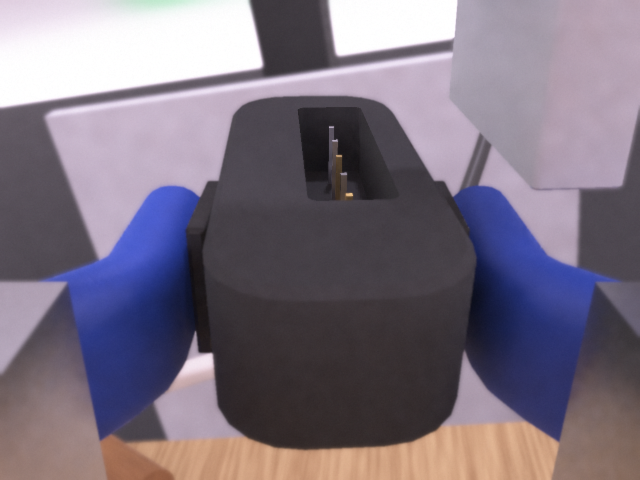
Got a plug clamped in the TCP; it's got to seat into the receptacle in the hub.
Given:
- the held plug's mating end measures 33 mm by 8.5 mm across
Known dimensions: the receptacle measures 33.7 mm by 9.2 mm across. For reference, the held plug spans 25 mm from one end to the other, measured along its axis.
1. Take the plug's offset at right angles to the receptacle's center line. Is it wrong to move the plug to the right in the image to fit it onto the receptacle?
Yes

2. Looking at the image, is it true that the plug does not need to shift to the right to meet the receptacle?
Yes

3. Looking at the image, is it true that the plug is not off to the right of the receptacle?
No

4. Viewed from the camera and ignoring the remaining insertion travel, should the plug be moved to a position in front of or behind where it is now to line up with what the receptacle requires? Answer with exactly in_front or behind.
behind

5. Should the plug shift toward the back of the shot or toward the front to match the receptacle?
Toward the back
